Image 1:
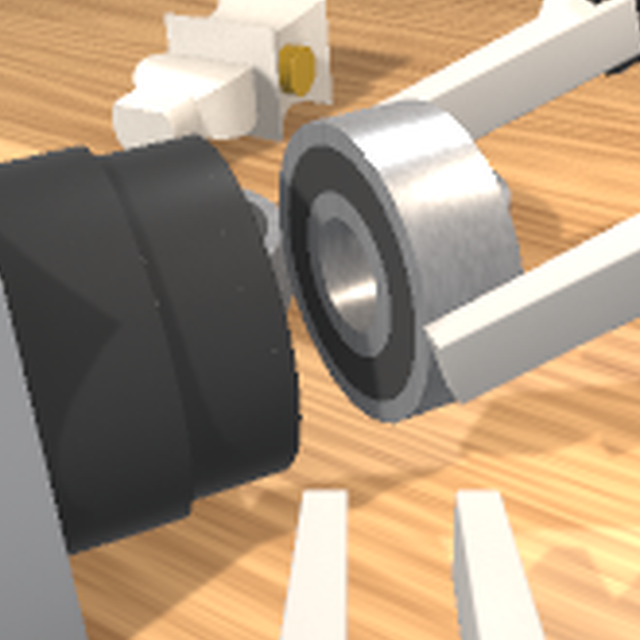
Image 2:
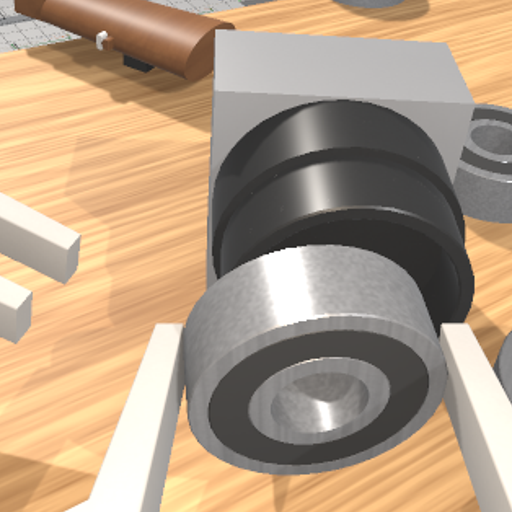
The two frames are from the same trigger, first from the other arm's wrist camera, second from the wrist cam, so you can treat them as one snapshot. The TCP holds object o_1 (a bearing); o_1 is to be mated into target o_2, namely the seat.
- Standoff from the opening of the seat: 13.9 mm
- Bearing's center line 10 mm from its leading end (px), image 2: (314, 377)
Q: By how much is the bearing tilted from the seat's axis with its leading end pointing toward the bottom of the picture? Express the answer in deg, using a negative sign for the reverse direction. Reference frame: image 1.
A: +1
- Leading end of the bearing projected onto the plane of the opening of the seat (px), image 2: (299, 281)
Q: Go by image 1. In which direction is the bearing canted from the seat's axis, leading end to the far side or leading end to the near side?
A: Near side
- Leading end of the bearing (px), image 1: (347, 275)
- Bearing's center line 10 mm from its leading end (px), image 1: (406, 257)
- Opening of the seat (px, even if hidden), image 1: (235, 304)
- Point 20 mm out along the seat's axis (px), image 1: (357, 271)
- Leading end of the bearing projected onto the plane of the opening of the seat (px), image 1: (257, 300)
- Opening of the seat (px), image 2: (348, 306)
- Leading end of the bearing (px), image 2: (305, 334)
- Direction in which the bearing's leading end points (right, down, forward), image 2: [-0.15, -0.66, 0.73]
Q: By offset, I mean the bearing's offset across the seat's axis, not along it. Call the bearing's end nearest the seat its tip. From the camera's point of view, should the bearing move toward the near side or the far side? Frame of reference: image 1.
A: Toward the far side.
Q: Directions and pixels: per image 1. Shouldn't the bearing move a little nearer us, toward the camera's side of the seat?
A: No
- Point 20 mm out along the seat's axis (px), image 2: (362, 383)
